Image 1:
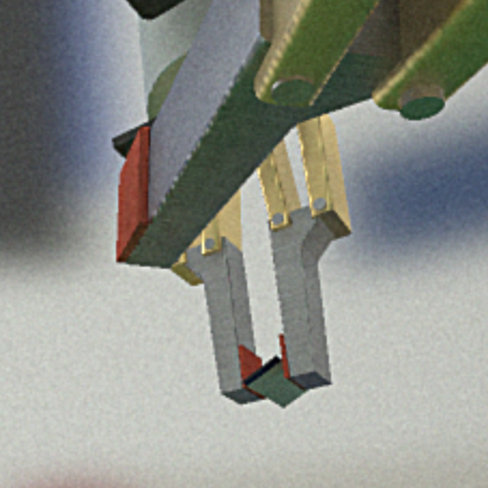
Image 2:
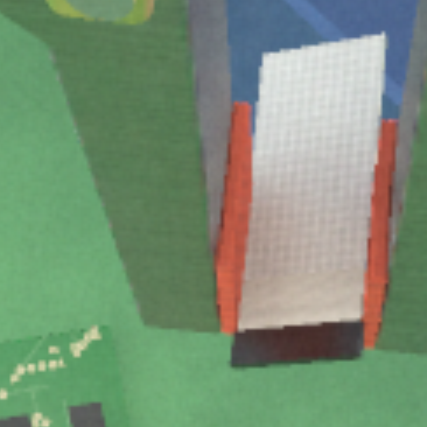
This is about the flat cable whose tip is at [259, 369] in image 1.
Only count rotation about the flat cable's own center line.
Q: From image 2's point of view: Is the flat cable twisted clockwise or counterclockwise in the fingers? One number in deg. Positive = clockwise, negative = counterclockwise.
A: -25.0
